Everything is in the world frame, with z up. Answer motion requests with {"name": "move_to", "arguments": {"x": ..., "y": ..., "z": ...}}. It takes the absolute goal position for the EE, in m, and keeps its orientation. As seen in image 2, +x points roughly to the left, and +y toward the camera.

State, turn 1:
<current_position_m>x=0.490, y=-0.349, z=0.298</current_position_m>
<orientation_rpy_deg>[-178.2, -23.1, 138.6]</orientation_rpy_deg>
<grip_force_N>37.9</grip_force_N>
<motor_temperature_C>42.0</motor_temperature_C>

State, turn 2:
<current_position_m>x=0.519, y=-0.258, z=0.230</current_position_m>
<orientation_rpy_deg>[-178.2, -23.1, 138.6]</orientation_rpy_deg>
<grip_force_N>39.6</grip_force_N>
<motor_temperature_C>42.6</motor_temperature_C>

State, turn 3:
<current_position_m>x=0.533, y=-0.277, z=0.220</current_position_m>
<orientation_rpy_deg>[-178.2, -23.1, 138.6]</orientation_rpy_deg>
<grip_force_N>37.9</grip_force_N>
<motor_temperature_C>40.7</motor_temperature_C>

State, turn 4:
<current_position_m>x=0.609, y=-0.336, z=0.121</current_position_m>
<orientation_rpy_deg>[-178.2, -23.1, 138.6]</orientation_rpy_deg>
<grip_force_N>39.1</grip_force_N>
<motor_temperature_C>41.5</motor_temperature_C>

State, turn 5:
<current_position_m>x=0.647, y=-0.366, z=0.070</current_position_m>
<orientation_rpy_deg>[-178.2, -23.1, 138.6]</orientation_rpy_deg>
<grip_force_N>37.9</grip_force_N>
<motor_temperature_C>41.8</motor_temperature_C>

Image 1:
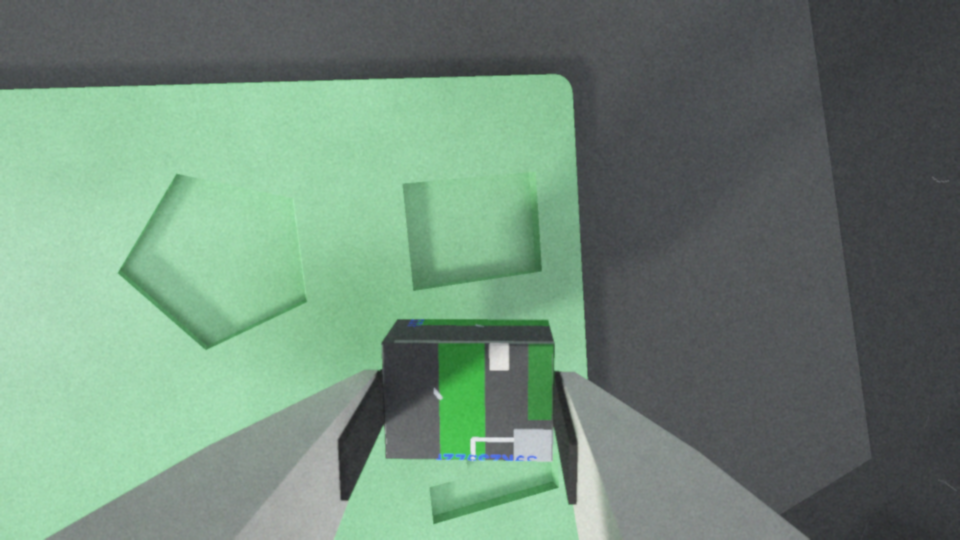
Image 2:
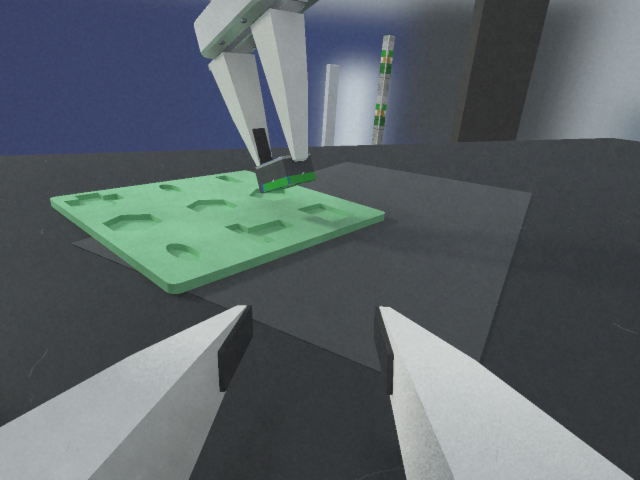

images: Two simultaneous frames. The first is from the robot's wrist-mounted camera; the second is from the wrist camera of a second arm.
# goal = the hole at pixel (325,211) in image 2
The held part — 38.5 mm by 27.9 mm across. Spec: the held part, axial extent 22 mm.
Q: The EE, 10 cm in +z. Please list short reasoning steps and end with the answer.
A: Now at x=0.647, y=-0.366, z=0.070
Move by x=0.000, y=0.000, z=0.100
x: 0.647 + 0.000 = 0.647
y: -0.366 + 0.000 = -0.366
z: 0.070 + 0.100 = 0.170
Answer: {"name": "move_to", "arguments": {"x": 0.647, "y": -0.366, "z": 0.170}}
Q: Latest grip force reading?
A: 37.9 N
